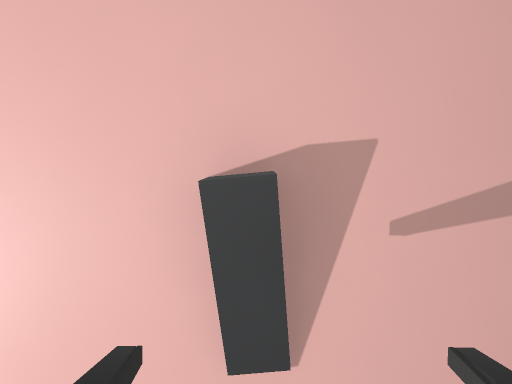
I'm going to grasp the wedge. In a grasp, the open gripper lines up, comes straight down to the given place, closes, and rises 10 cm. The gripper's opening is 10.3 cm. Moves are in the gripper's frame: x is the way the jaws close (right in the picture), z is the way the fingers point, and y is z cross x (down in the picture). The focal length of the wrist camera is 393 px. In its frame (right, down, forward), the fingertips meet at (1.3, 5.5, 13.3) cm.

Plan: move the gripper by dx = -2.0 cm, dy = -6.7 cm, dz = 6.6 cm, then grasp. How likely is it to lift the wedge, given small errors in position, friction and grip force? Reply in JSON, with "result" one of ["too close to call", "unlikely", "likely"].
{"result": "unlikely"}

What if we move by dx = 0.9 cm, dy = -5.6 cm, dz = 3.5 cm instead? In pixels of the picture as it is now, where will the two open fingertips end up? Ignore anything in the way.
(184, 181) and (433, 182)
